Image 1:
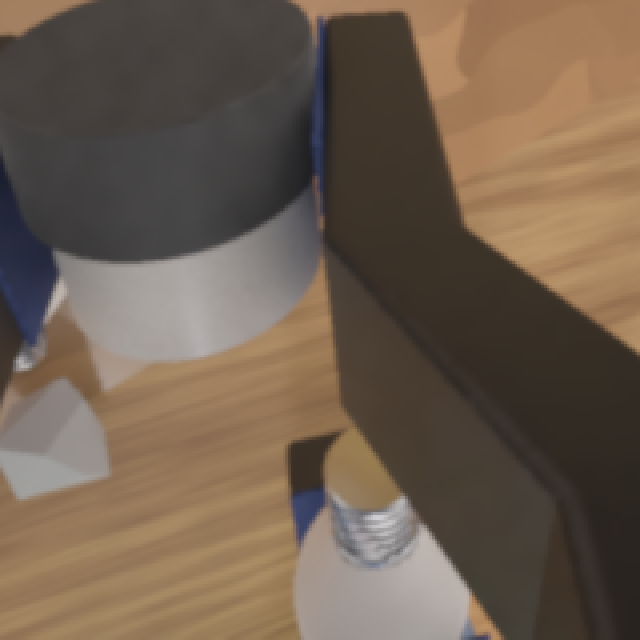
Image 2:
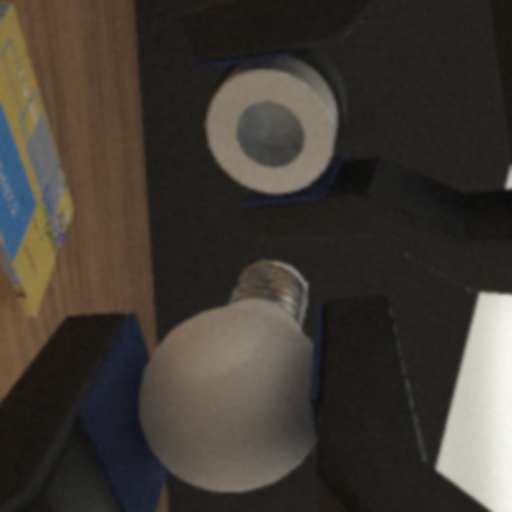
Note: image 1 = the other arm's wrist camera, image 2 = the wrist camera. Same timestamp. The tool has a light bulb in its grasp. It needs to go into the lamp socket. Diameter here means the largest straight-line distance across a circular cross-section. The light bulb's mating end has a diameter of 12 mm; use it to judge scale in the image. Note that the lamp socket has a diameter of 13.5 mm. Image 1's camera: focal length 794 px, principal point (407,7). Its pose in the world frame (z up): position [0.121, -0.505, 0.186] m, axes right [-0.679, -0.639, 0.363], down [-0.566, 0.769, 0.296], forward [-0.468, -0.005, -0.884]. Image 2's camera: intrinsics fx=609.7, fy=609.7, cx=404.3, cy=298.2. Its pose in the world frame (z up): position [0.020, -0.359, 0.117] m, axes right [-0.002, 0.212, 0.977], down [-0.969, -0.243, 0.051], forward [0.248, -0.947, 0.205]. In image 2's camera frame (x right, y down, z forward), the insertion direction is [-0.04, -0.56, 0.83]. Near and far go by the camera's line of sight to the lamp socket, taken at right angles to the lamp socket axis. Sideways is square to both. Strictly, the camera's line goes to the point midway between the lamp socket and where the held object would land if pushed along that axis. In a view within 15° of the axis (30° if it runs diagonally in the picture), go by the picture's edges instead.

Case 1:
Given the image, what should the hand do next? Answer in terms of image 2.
Tilt the light bulb's rear end 2 degrees right, pivoting on its leading end. Shift the light bulb 0.89 cm left and 1.28 cm closer to the camera. Then guide it straight in.
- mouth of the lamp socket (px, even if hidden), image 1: (200,262)
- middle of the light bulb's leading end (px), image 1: (371,464)
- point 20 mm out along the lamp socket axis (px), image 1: (228,395)
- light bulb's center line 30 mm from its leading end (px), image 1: (383,595)
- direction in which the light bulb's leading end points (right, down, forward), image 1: [-0.03, -0.88, -0.47]
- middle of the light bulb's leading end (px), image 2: (273,289)
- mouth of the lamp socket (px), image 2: (270,135)
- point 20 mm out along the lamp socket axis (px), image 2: (254,174)
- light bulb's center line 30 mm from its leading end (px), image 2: (231,416)
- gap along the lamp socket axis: 3.32 cm
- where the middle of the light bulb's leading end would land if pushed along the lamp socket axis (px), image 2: (294,205)
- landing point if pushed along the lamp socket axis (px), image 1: (350,256)
